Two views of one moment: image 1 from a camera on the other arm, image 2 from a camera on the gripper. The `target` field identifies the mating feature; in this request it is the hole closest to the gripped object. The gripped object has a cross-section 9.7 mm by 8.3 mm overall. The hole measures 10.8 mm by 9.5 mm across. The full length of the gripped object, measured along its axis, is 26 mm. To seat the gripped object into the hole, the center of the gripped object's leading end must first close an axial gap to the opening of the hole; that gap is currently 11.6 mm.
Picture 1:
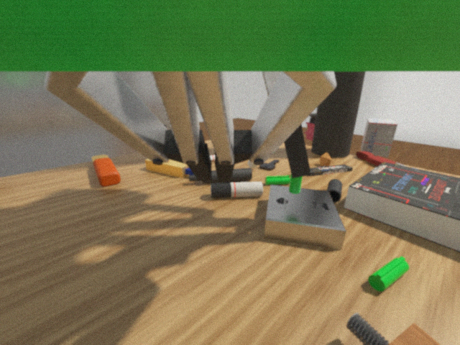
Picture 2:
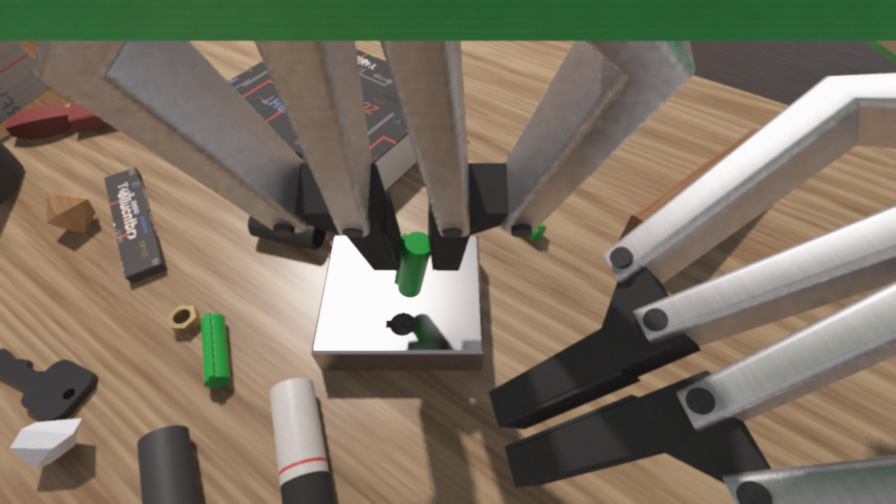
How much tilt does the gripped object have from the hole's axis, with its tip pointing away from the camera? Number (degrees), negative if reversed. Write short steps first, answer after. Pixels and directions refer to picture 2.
Tip at [409, 287]
20 mm back along its center line: [416, 254]
If it were straight, that would be at [405, 253]
The difference has a component of 2.5 px nearer to the camera
At about 2.64 px/mm, that's 2.5 / 2.64 = 0.9 mm
Its back end leans asin(0.9 / 20) = 3° that way, so its tip points further from the camera
=> 3
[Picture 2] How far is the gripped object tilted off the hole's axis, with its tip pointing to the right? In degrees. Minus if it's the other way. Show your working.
Tip at [409, 287]
20 mm back along its center line: [416, 254]
If it were straight, that would be at [405, 253]
The difference has a component of 11.1 px to the right
At about 3.28 px/mm, that's 11.1 / 3.28 = 3.4 mm
Its back end leans asin(3.4 / 20) = 10° that way, so its tip points to the left
=> -10
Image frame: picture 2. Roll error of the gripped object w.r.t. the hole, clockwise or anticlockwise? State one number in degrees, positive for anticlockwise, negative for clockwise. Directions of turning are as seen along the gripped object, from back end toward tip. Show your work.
Across its tip, its midline runs from [396, 282] to [422, 293]
Matched to the hole, that would run from [395, 286] to [423, 288]
So it's rolled about 21° clockwise
=> -21
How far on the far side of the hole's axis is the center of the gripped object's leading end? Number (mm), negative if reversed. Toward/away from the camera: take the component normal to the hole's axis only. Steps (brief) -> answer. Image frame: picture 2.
Picture 2: tip at [409, 287], hole at [402, 324]
Picture 1: tip at [294, 190], hole at [282, 201]
Let g be the gap along the axis, d the offset away from picture 2's camera, and s the offset to the right in picture 2
s ≈ 4.3 mm
In picture 2 it looks 11.7 mm out along the axis: 0.46 g + 0.89 d - 0.03 s = 11.7
In picture 1 it looks 9.1 mm out along the axis: 0.88 g + 0.11 d - 0.45 s = 9.1
Solving: g = 11.6 mm, d = 7.3 mm
=> 7.3
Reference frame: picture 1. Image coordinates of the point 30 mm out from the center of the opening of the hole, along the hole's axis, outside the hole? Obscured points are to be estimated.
[286, 165]
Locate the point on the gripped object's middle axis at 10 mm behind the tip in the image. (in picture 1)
[295, 179]
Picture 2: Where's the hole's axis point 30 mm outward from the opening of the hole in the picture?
[394, 277]
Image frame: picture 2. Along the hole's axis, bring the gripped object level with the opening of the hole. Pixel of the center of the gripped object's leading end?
[411, 304]
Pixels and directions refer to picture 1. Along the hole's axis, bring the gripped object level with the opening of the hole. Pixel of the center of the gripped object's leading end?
[292, 204]
